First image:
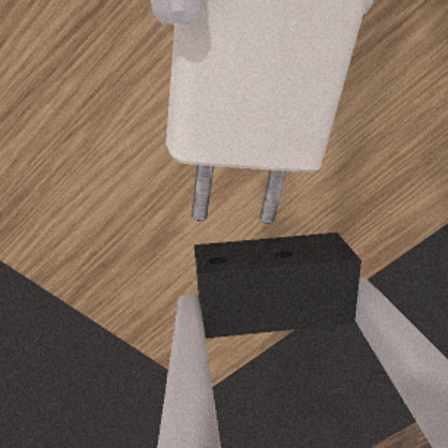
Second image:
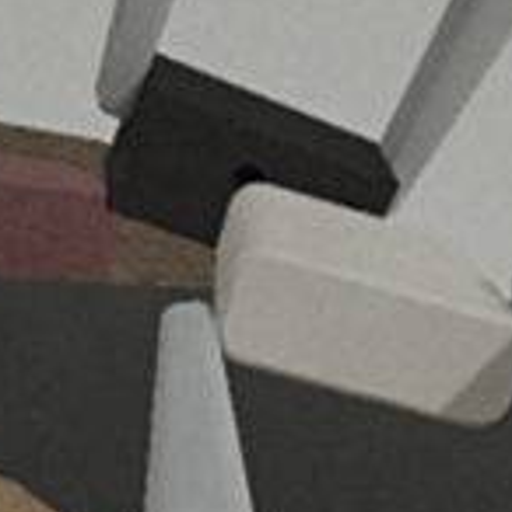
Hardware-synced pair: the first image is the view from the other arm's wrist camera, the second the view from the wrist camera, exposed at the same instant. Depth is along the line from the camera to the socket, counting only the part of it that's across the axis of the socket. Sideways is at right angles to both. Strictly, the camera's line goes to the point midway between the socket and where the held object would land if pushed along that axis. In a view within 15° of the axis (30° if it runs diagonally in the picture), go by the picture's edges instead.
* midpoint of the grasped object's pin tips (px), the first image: (233, 219)
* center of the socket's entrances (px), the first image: (251, 257)
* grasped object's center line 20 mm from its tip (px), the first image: (246, 143)
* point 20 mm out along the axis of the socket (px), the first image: (249, 185)
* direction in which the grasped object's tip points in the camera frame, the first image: [-0.16, 0.75, 0.65]
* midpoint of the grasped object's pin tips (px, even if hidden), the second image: (337, 234)
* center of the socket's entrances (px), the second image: (298, 197)
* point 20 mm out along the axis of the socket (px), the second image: (318, 250)
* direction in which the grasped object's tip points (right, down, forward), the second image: [-0.02, -0.43, 0.90]
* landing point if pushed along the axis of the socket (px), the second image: (325, 204)
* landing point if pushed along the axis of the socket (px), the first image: (235, 259)
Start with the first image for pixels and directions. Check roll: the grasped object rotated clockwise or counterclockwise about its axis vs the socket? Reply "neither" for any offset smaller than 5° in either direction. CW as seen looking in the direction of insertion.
counterclockwise
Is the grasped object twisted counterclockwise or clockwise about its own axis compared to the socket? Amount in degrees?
7° counterclockwise
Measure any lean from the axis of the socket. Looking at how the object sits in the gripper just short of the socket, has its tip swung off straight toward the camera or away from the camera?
Its tip has swung 7° away from the camera.
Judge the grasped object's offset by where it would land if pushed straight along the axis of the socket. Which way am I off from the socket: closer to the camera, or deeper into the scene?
Closer to the camera.
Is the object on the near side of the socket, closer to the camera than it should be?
Yes
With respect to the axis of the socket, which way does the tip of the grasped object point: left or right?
left
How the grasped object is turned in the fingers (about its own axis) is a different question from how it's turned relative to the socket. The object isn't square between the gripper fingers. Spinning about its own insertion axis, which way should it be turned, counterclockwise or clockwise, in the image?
counterclockwise
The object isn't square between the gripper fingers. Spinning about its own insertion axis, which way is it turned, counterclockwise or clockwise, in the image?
clockwise
